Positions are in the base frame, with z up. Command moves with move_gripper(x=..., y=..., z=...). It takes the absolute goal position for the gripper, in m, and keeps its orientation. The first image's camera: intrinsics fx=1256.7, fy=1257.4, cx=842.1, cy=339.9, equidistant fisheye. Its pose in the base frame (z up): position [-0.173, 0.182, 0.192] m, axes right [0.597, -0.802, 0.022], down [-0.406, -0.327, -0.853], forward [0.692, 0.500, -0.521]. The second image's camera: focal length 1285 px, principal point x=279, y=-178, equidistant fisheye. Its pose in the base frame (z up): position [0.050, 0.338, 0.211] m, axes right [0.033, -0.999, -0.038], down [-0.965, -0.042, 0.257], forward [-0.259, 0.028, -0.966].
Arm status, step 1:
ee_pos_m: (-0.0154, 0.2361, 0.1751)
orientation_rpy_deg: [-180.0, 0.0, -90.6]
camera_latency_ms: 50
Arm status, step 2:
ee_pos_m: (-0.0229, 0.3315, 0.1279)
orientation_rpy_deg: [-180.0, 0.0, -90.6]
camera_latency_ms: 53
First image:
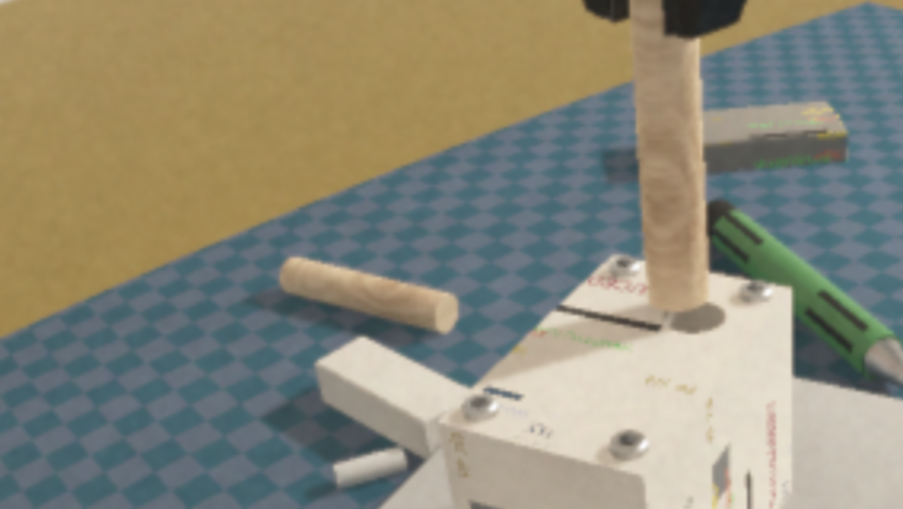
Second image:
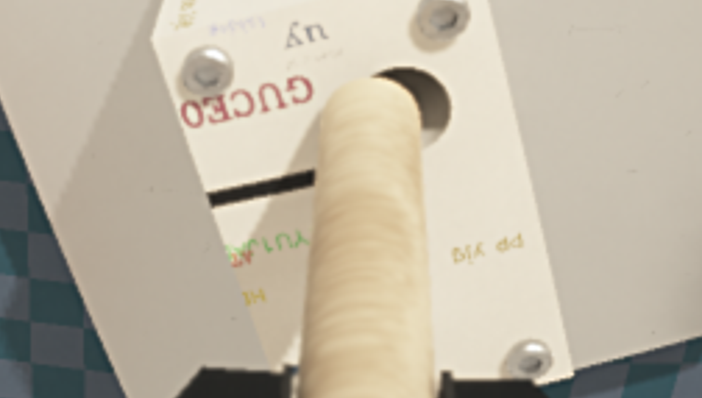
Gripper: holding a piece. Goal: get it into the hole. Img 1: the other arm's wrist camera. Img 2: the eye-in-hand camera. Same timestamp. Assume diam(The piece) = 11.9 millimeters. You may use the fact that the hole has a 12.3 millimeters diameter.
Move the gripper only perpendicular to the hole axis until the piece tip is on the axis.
move_gripper(x=-0.0229, y=0.3276, z=0.1279)

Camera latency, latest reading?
53 ms

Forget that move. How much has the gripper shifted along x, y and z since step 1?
(-0.0075, 0.0954, -0.0472)
